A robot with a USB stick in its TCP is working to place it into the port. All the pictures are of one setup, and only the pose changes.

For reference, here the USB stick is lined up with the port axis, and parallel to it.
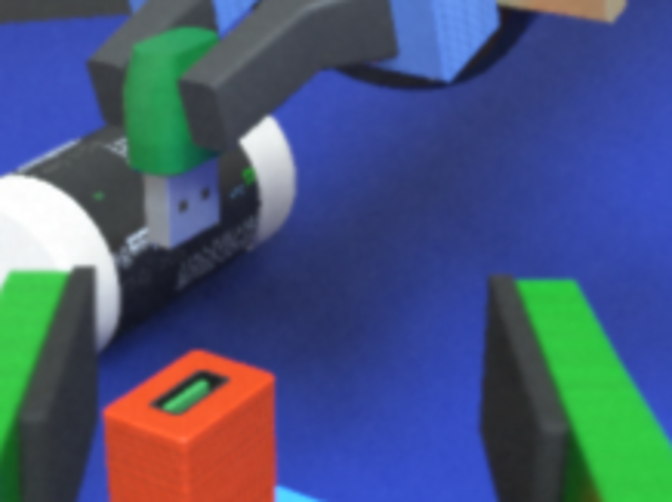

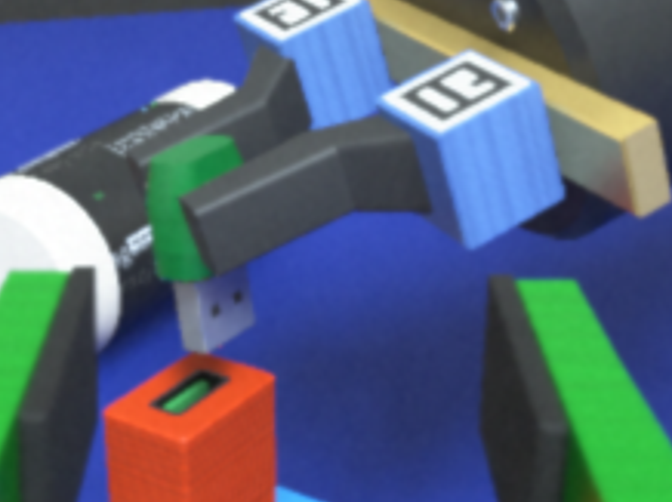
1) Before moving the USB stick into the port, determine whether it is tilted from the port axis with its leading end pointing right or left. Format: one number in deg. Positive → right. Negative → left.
6
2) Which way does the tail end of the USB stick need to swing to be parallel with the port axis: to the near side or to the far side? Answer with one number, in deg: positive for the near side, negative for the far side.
5
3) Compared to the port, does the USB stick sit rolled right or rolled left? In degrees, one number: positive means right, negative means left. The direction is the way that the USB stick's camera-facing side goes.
-2
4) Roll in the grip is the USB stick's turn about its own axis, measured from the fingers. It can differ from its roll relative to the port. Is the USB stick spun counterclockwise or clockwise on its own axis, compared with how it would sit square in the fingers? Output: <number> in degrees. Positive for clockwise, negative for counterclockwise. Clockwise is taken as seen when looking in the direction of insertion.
-27
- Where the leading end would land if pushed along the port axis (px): (222, 401)
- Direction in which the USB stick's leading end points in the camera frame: [0.13, 0.95, 0.28]

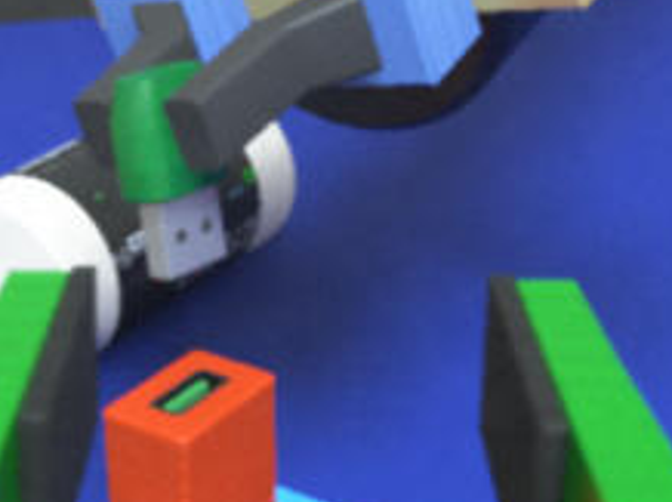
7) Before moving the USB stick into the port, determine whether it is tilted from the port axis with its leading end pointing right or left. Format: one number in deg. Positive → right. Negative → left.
7
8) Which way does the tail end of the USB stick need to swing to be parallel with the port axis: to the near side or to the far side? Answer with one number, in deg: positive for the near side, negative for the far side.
9
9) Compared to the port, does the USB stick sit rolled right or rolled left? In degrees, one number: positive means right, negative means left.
-6
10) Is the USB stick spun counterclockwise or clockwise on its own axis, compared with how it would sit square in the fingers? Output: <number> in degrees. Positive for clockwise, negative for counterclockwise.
6
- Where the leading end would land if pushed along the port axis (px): (194, 397)
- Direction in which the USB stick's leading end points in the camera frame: [0.14, 0.97, 0.21]

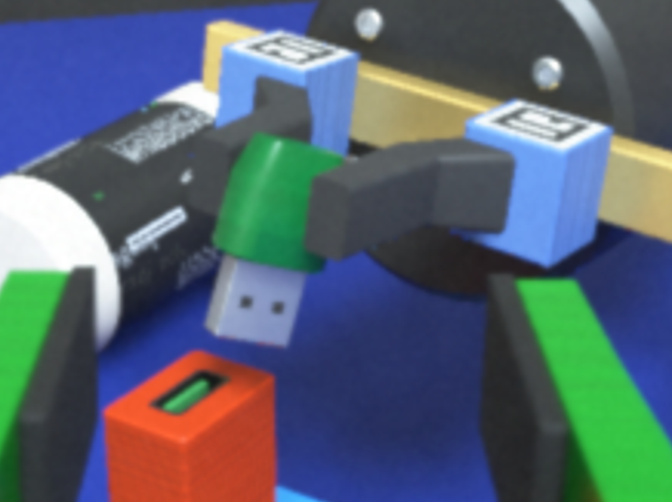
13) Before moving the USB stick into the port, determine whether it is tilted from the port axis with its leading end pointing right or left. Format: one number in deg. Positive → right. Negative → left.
-17
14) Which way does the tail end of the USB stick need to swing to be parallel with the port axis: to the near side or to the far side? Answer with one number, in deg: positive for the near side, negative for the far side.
15
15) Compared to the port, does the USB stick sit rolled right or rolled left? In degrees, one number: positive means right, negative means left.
-31
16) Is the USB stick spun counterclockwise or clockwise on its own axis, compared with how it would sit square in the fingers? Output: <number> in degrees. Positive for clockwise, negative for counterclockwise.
31
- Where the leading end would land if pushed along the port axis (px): (247, 414)
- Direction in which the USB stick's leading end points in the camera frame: [-0.27, 0.96, 0.09]

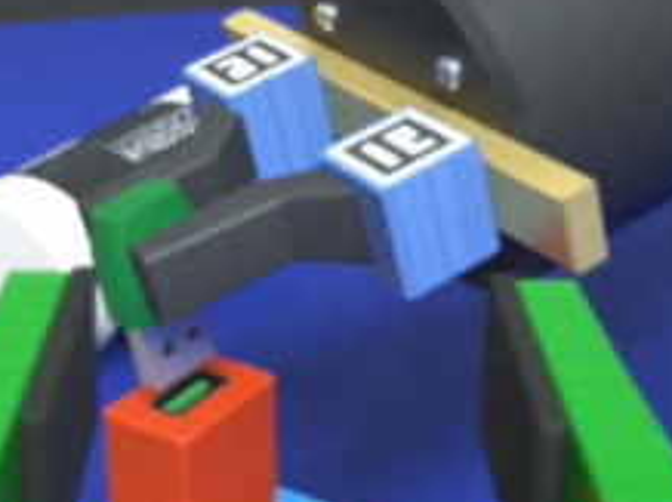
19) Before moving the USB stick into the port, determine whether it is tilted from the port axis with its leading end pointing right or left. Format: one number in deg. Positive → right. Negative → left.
11
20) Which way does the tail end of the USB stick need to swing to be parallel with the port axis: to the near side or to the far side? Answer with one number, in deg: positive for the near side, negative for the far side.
-1
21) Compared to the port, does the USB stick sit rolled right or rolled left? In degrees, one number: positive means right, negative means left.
-12
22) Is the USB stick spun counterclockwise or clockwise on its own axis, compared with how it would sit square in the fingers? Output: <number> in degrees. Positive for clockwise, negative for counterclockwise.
-14
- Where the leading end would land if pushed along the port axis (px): (180, 388)
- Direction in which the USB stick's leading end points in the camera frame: [0.20, 0.90, 0.38]

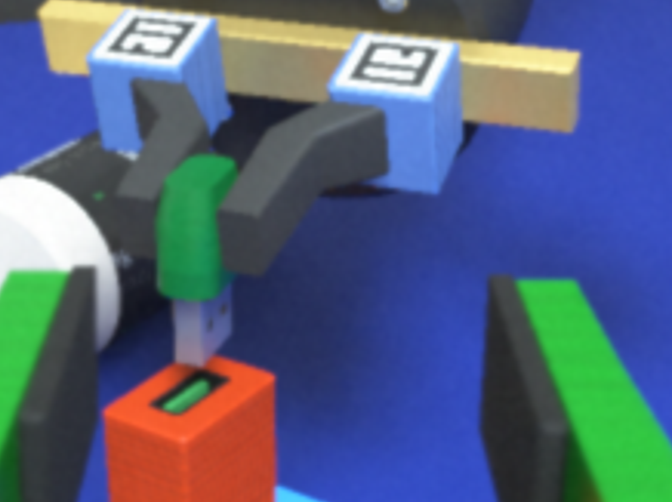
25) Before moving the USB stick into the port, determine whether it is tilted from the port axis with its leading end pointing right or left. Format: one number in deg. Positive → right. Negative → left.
-1
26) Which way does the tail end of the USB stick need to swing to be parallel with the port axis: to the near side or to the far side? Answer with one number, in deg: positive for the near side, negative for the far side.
-1
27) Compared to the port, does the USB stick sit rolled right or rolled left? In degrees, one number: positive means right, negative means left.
14
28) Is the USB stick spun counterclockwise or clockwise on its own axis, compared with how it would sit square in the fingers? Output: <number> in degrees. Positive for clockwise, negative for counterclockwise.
0
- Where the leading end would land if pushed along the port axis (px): (205, 376)
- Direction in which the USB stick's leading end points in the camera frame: [0.00, 0.93, 0.36]

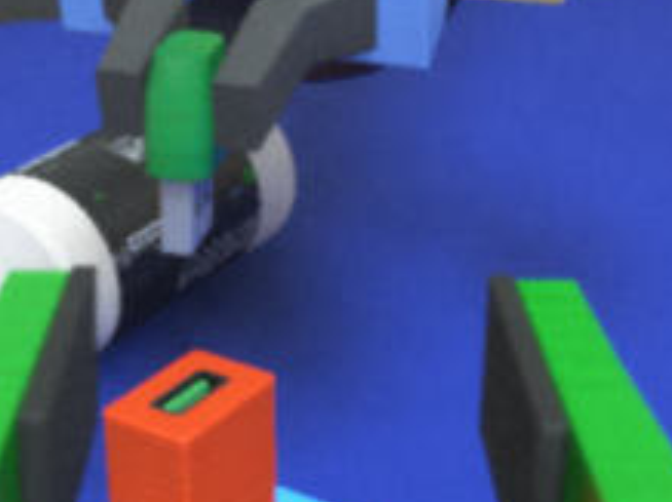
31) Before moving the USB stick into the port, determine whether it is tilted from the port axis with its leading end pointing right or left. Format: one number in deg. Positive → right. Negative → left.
-3
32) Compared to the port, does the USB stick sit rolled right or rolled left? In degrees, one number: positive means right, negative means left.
23
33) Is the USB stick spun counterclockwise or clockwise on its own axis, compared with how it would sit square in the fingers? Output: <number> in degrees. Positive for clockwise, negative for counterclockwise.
-3
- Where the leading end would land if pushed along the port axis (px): (193, 398)
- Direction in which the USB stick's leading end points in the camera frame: [-0.03, 0.94, 0.35]

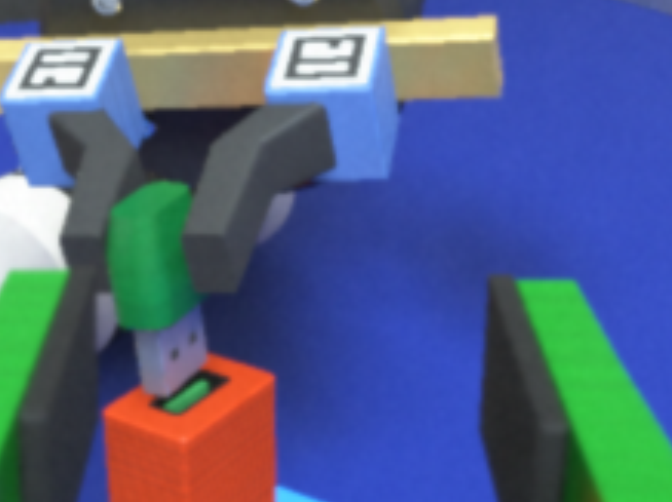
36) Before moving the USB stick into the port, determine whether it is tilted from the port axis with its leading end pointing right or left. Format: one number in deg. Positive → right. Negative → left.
5
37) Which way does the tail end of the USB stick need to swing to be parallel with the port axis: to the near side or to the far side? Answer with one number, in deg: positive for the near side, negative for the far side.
1
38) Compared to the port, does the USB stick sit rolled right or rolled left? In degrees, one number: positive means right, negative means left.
6
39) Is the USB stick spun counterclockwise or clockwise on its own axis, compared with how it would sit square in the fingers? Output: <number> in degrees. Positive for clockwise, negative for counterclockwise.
16
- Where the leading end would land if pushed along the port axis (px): (177, 392)
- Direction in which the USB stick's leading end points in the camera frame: [0.11, 0.93, 0.34]
